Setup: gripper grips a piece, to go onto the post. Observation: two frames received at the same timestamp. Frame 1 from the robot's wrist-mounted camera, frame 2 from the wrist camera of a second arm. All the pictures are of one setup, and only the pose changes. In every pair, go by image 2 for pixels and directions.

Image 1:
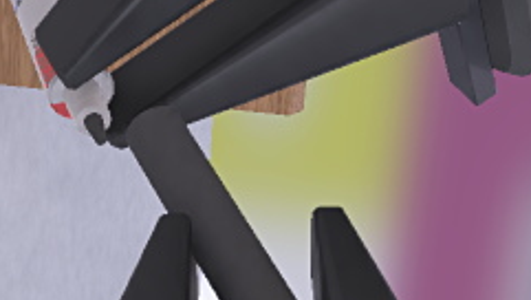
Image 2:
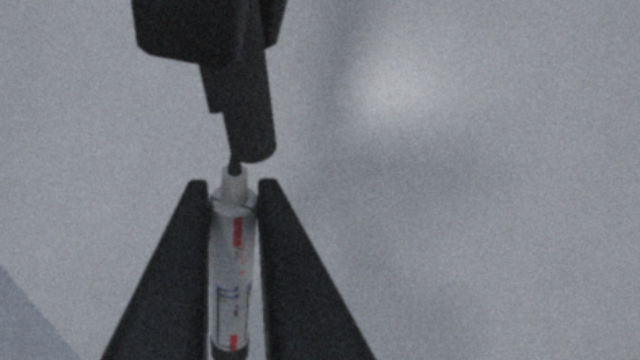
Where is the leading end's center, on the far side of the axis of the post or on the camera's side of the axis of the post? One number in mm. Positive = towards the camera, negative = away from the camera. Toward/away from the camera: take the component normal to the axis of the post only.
9

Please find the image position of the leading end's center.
[253, 148]

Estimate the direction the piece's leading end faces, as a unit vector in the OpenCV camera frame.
[0.15, 0.65, 0.74]

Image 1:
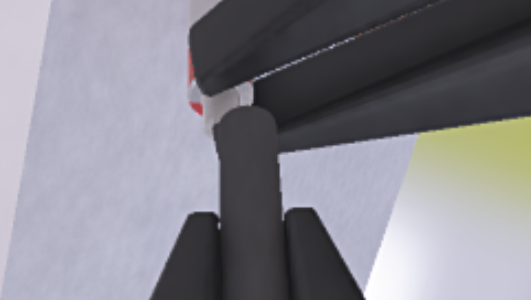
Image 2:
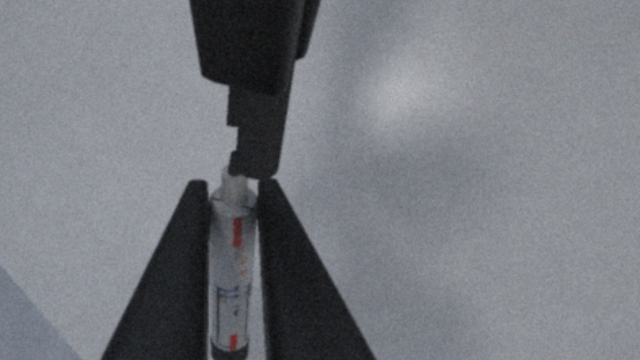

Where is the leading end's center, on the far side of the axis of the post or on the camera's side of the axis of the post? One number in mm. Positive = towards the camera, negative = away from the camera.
6

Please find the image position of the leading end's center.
[256, 166]

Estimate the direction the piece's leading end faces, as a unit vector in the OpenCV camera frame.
[-0.07, 0.70, 0.71]

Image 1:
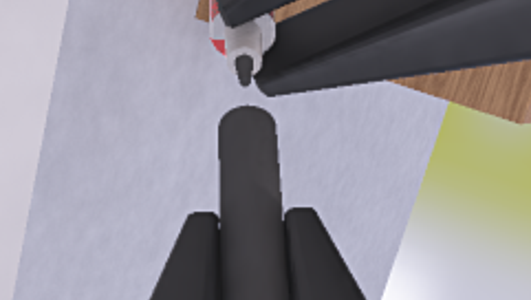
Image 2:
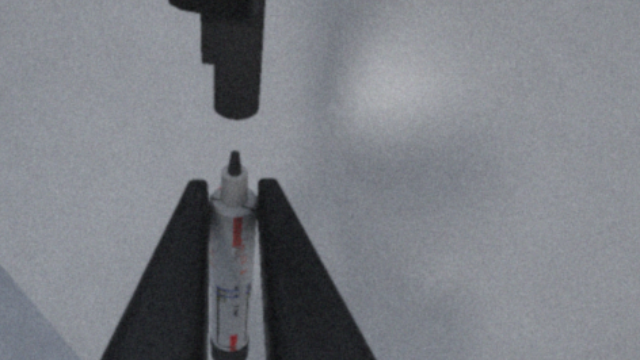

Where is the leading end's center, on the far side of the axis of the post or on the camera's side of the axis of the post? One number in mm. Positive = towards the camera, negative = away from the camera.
0

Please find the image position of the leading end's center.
[236, 108]

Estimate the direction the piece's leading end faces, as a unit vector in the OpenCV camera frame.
[-0.02, 0.71, 0.70]

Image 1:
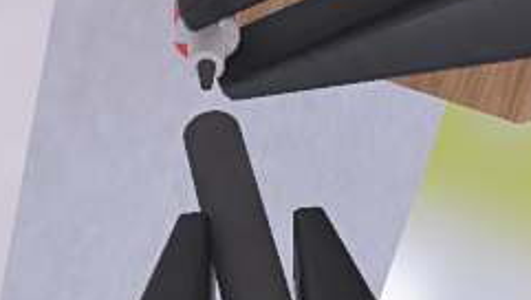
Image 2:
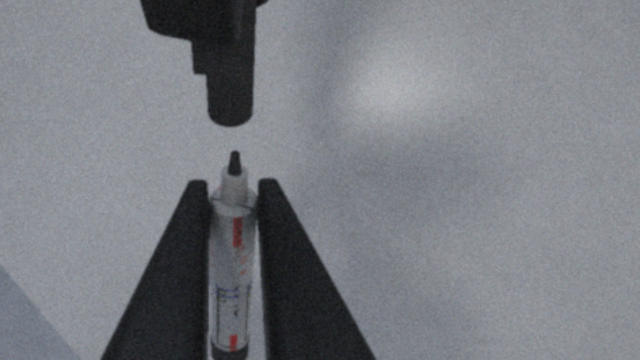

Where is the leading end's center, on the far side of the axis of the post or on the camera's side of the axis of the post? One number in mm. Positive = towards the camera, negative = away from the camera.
0

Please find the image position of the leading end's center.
[230, 112]

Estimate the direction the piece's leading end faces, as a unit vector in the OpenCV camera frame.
[0.00, 0.58, 0.81]

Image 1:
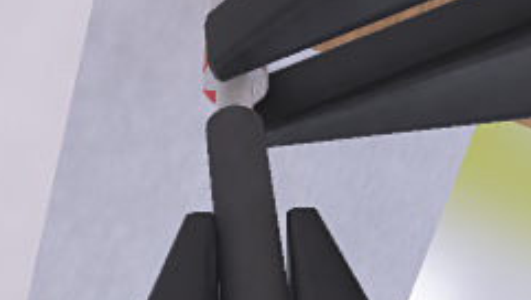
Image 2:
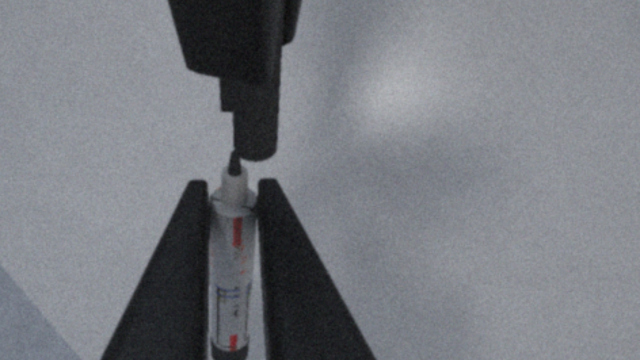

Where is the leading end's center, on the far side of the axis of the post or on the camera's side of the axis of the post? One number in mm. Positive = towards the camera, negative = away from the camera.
2

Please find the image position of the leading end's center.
[255, 147]

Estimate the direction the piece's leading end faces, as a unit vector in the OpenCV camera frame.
[0.02, 0.64, 0.77]

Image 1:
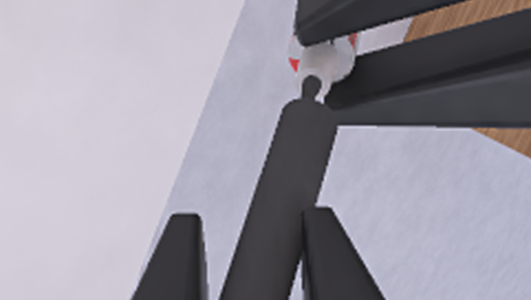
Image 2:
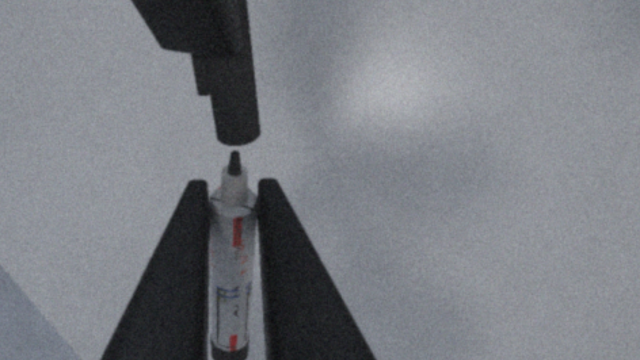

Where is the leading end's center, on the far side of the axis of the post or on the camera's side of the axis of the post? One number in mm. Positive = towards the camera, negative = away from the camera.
2

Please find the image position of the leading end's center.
[238, 135]

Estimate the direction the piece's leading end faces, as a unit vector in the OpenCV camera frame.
[0.12, 0.77, 0.63]
